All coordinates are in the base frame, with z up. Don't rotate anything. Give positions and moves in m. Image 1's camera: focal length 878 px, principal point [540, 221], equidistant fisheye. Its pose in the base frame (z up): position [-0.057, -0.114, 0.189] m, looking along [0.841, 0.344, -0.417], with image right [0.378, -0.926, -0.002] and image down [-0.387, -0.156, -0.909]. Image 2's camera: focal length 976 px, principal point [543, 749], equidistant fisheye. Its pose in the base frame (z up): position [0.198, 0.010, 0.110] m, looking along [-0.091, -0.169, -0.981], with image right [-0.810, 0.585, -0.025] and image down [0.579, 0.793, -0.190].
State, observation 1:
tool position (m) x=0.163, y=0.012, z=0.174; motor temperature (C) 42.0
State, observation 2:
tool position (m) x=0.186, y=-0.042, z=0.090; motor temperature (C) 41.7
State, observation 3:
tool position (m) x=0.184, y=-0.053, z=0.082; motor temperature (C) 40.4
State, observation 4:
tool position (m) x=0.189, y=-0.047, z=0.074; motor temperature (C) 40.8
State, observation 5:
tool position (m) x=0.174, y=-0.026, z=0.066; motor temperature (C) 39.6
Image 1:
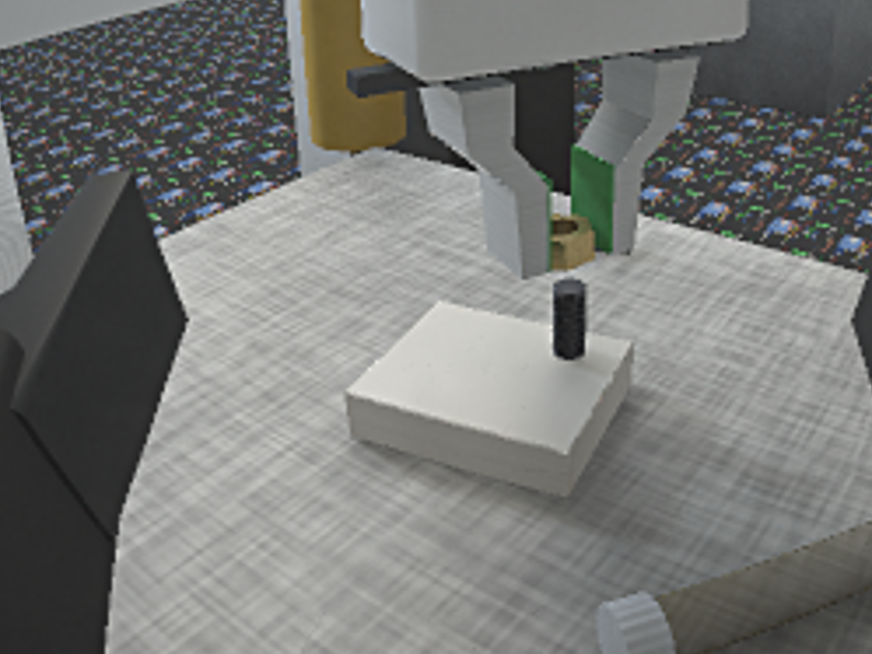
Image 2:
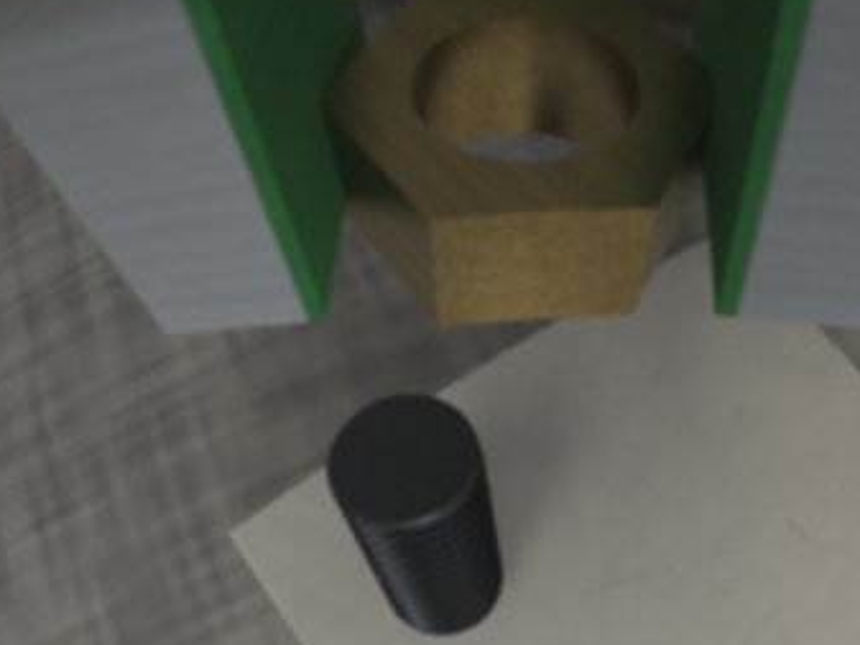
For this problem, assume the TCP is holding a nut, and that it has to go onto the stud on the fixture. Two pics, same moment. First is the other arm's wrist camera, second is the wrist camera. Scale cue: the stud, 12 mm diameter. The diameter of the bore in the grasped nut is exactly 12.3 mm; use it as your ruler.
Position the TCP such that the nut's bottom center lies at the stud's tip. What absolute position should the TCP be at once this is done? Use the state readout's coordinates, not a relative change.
x=0.187, y=-0.024, z=0.048

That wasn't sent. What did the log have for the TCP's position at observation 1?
x=0.163, y=0.012, z=0.174

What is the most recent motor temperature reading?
39.6 C
